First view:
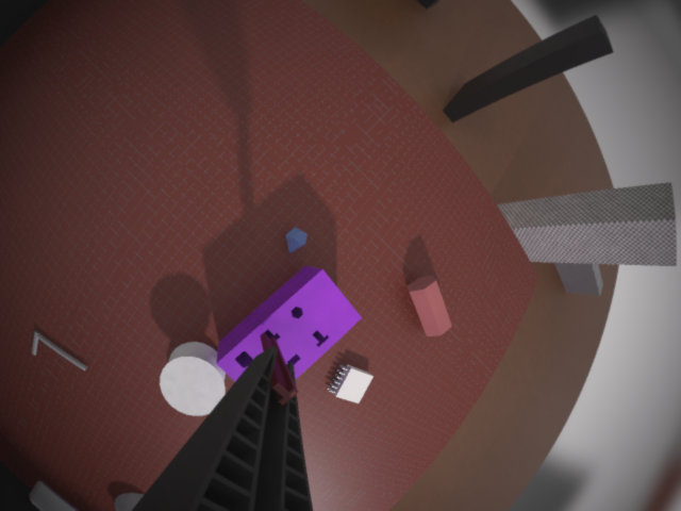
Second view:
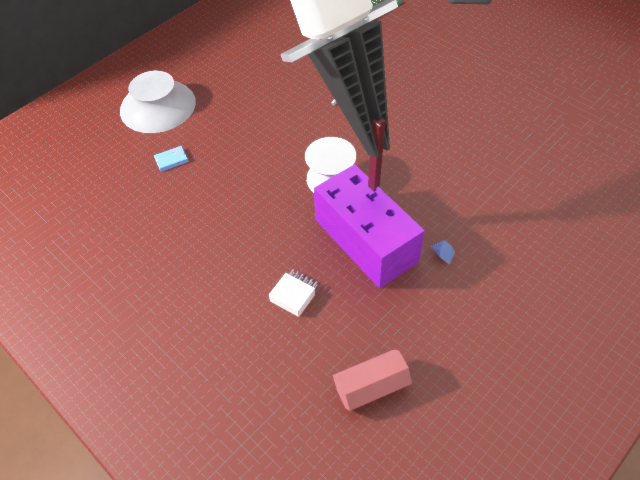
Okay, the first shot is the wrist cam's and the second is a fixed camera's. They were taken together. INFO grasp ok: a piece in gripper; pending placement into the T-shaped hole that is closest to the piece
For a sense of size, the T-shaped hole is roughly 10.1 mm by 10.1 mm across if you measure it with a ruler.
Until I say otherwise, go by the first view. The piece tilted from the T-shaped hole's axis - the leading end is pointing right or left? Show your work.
Leading end at (266, 338)
50 mm back along its center line: (274, 366)
If it were straight, that would be at (279, 368)
The difference has a component of 3.2 px left
At about 2.03 px/mm, that's 3.2 / 2.03 = 1.6 mm
Its tail end leans asin(1.6 / 50) = 2° that way, so its leading end points right
Answer: Right
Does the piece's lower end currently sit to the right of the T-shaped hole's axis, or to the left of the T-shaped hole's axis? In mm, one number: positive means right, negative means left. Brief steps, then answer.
Leading end at (266, 338), T-shaped hole at (270, 336)
Gap along the axis ≈ 7.7 mm
Pushed straight in, it lands at (265, 335)
Its miss has a component of 4.3 px left
Scale that way ≈ 1.45 px/mm
Offset = 4.3 / 1.45 = 3.0 mm
Answer: -3.0
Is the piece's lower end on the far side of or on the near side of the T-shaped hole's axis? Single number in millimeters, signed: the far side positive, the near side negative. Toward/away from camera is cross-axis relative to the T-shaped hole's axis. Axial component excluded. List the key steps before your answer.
The first view: leading end at (266, 338), T-shaped hole at (270, 336)
The second view: leading end at (374, 187), T-shaped hole at (372, 196)
Let g be the gap along the axis, d the offset away from the first view's camera, and s the offset to the right in the first view
s ≈ -3.0 mm
In the first view it looks 0.1 mm out along the axis: 0.31 g + 0.95 d + 0.02 s = 0.1
In the second view it looks 7.7 mm out along the axis: 0.64 g - 0.28 d - 0.72 s = 7.7
Solving: g = 7.6 mm, d = -2.3 mm
Answer: -2.3
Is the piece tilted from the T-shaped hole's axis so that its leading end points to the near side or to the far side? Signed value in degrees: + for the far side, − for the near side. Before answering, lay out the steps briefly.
Leading end at (266, 338)
50 mm back along its center line: (274, 366)
If it were straight, that would be at (279, 368)
The difference has a component of 3.2 px to the near side
At about 1.87 px/mm, that's 3.2 / 1.87 = 1.7 mm
Its tail end leans asin(1.7 / 50) = 2° that way, so its leading end points to the far side
Answer: 2
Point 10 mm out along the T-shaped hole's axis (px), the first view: (272, 340)
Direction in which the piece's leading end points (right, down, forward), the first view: [-0.33, 0.01, 0.94]
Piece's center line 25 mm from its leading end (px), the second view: (376, 168)
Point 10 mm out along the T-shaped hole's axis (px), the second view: (373, 188)
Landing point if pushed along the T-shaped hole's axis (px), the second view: (374, 193)
